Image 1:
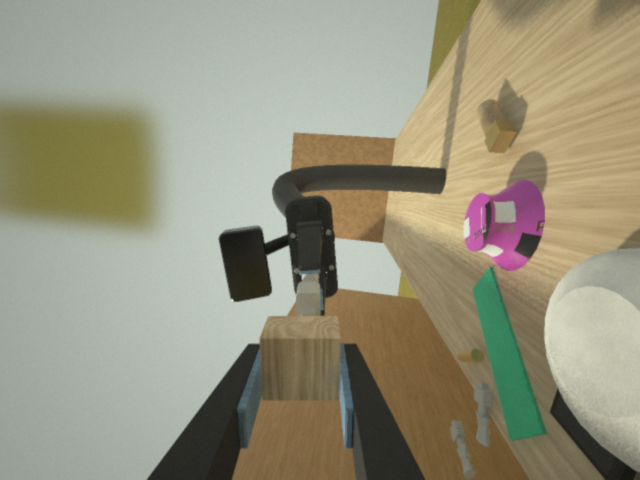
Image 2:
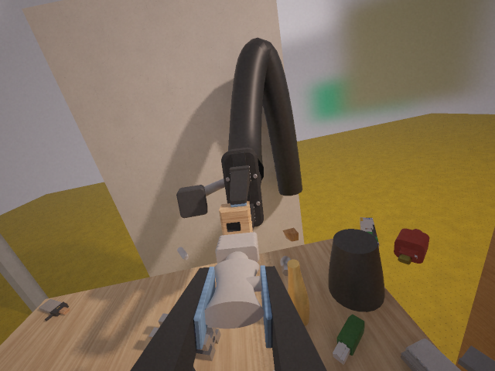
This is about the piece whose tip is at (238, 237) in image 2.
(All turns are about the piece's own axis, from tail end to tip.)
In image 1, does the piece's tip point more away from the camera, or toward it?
toward

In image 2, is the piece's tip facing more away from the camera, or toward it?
away

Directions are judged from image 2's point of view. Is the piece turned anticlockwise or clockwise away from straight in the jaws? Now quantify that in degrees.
anticlockwise, 5 degrees
